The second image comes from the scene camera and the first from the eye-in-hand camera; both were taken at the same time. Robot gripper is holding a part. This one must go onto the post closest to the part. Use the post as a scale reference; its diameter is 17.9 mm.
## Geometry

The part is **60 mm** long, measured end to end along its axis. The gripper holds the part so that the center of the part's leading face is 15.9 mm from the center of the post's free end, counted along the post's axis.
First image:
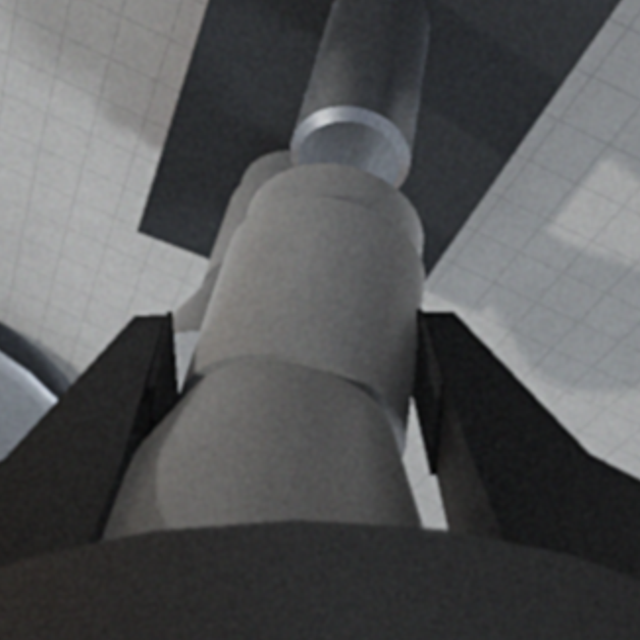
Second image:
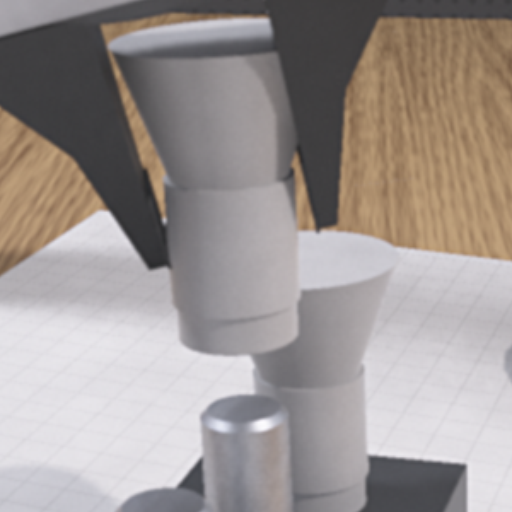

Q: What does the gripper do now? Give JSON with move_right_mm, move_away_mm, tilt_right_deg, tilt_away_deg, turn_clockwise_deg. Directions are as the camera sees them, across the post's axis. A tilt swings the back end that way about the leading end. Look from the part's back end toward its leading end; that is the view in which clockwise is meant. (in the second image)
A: {"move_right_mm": 0.2, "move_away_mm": 0.3, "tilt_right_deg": 0, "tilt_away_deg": 0, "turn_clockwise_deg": 0}
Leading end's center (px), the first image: (333, 233)
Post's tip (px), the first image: (348, 163)
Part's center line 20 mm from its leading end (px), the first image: (309, 342)
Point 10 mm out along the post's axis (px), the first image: (338, 206)
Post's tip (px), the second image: (243, 408)
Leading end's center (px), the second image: (238, 335)
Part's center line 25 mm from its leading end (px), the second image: (231, 215)
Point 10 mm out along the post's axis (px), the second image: (240, 362)
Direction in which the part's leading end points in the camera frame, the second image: [0.07, 0.95, 0.29]
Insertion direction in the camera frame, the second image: [0.08, 0.95, 0.30]
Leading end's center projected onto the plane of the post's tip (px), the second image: (242, 408)
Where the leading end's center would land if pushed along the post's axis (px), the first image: (349, 162)
